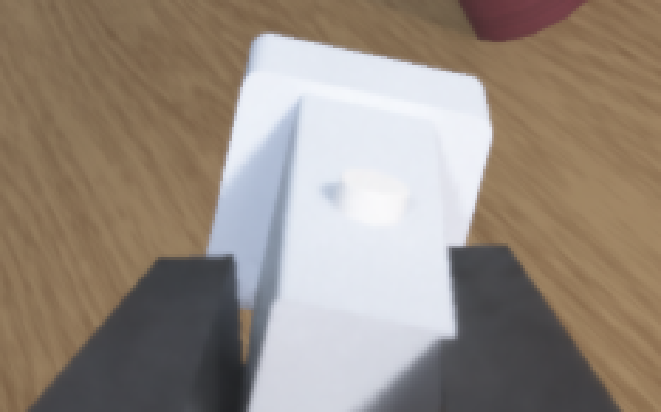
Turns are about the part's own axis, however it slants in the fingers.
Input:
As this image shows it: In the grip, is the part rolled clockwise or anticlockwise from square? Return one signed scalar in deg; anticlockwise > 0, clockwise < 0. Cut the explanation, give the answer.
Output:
-15
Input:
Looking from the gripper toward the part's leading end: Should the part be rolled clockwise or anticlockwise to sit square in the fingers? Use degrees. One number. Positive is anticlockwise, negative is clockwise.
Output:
15
